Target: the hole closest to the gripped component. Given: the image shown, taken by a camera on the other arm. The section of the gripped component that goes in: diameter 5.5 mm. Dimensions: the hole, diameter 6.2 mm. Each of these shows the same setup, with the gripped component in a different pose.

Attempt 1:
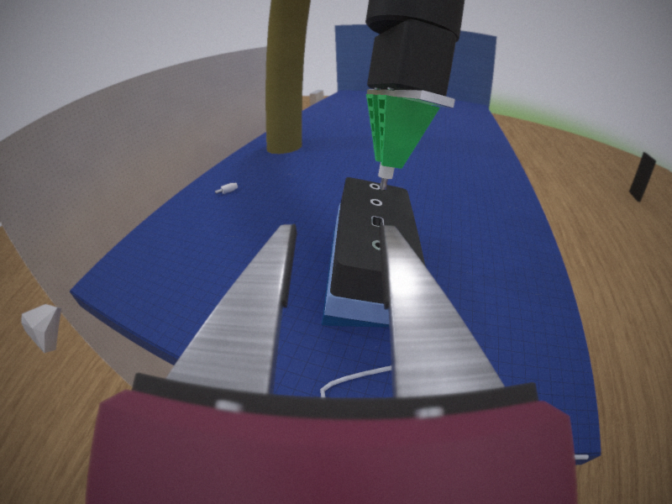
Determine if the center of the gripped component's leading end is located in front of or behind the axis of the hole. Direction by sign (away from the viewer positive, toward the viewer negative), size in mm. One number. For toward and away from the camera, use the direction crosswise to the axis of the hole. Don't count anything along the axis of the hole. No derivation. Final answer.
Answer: -6.1
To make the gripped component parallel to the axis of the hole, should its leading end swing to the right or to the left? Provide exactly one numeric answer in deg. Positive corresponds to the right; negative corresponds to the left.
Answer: -4
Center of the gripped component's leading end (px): (382, 189)
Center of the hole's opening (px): (376, 202)

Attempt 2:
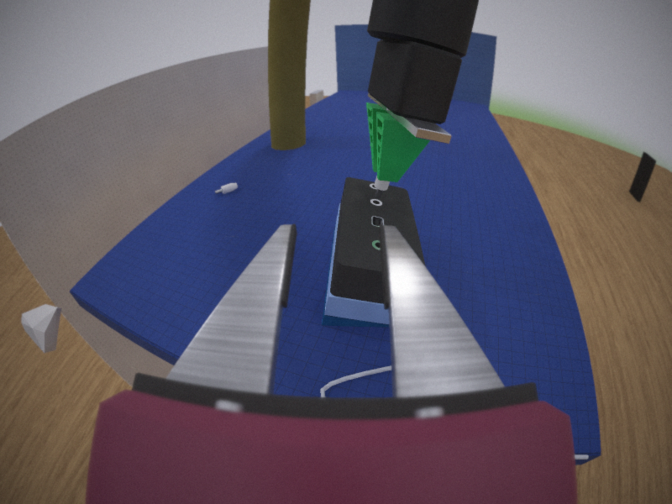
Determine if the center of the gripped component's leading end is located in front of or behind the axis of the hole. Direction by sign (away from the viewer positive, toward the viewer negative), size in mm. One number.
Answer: +0.1
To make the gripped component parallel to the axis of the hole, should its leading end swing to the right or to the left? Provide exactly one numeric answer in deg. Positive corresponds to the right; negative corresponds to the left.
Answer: +1
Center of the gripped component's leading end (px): (377, 197)
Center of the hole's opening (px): (376, 202)

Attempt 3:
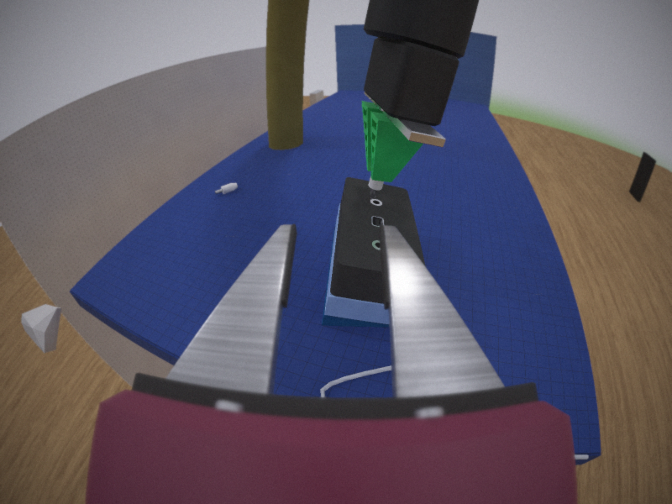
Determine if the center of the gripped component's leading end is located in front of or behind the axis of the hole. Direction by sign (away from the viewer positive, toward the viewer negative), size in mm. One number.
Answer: -1.9
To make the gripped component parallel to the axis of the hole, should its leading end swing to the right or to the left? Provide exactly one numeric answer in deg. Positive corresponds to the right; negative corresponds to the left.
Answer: +1
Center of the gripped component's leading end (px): (371, 197)
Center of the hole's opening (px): (376, 202)

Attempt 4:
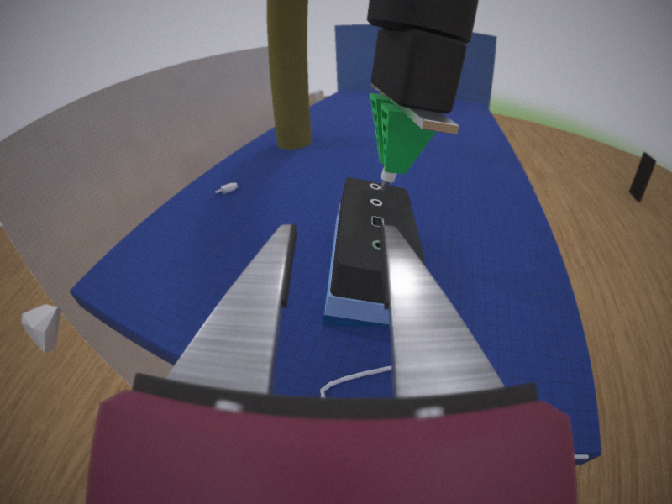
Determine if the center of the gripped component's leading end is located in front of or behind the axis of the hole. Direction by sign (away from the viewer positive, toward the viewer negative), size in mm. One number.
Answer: -2.9
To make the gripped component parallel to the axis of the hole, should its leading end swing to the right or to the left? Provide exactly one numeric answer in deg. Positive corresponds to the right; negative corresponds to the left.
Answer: +4
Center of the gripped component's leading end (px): (382, 190)
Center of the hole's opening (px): (376, 202)
